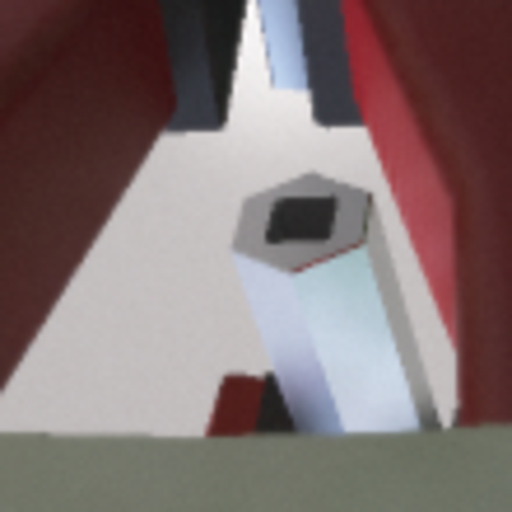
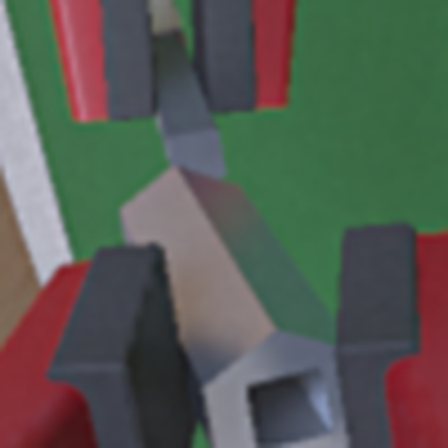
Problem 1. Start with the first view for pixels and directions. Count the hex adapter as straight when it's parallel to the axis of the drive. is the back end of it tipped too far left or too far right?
right
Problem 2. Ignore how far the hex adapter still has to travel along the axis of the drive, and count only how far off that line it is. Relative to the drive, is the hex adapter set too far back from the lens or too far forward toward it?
Too far back from the lens, 1.2 mm.
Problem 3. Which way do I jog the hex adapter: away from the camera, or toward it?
toward
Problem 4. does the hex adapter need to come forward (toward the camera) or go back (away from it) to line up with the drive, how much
forward, 1.2 mm
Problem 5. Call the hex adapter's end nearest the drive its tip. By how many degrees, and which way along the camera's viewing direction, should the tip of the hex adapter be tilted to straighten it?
2.9° toward the camera
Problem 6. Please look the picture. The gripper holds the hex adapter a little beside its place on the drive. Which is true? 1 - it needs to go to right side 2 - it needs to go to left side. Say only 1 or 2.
1
